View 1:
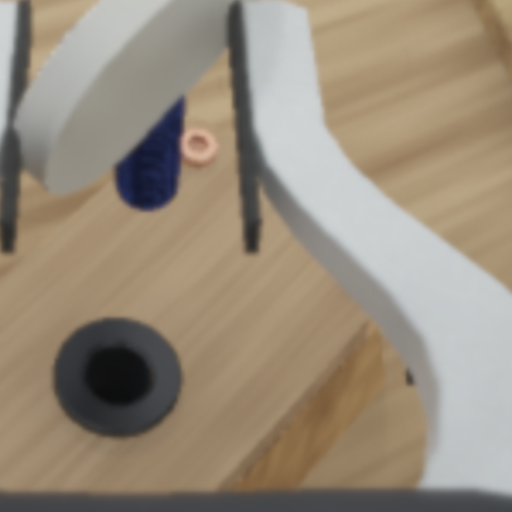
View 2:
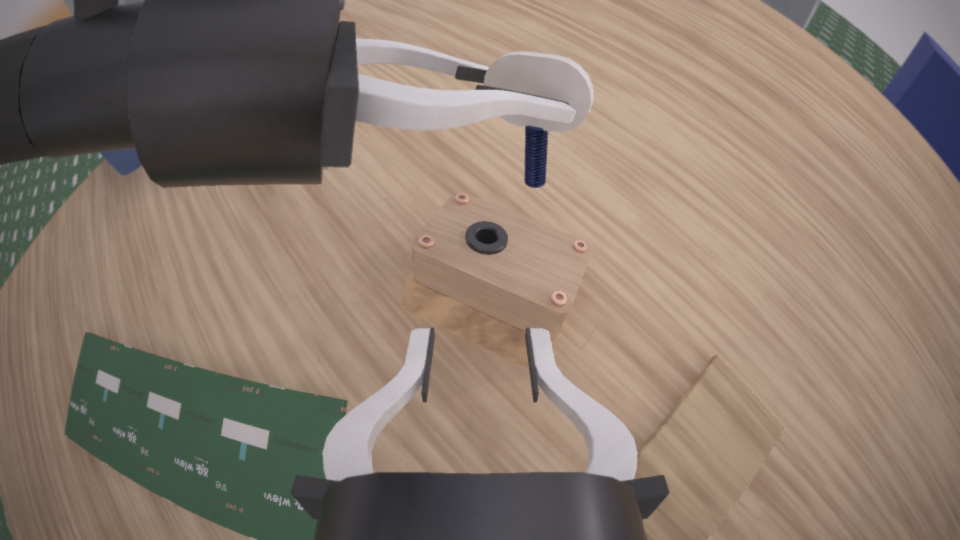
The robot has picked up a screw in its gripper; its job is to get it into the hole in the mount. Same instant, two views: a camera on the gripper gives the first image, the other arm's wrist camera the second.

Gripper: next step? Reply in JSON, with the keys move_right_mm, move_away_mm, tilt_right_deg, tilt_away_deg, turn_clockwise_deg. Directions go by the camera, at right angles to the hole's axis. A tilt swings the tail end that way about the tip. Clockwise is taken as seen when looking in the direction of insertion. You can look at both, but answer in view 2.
{"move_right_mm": -13.6, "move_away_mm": -6.1, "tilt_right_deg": 10, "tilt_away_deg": -2, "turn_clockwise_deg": 0}
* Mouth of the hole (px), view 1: (118, 373)
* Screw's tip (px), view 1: (146, 183)
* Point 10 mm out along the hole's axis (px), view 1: (126, 344)
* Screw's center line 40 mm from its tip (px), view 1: (151, 22)
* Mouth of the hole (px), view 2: (487, 235)
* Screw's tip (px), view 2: (534, 182)
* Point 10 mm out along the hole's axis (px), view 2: (490, 216)
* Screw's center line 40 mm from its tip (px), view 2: (537, 77)
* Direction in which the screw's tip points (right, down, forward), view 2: [0.05, 0.69, 0.72]
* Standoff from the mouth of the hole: 25.6 mm
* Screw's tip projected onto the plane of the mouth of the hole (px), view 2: (522, 232)
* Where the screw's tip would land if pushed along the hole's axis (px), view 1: (124, 274)
